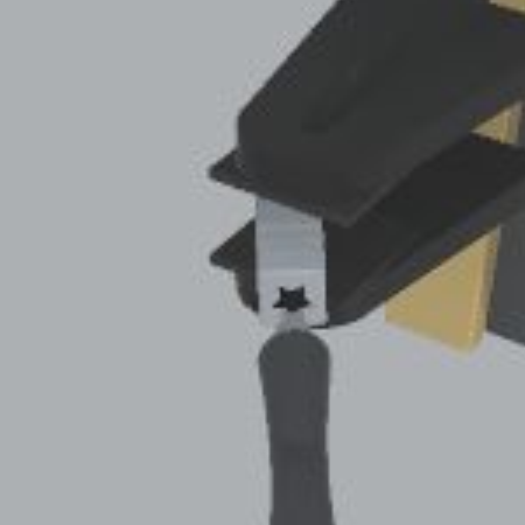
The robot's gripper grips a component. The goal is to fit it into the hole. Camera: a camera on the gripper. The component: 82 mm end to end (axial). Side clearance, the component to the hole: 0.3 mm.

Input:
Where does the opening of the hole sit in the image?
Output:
(292, 300)
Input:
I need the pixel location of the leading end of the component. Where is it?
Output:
(292, 320)
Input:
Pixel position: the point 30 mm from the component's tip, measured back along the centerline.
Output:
(301, 514)
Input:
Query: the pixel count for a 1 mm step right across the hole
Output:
8.2
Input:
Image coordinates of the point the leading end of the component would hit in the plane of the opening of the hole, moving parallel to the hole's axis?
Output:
(291, 281)
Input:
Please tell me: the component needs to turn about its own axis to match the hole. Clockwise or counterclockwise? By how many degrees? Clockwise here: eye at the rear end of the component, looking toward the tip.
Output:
Can't tell exactly from this view: somewhere between 9° clockwise and 21° counterclockwise. I'd look again from closer, or from another side.
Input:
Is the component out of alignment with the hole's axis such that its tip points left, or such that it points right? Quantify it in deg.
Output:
0°
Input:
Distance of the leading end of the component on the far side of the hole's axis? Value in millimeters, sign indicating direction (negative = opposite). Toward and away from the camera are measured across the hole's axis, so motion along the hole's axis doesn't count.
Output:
-3
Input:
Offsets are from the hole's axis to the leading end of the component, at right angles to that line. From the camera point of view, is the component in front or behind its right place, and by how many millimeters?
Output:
In front, 3 mm
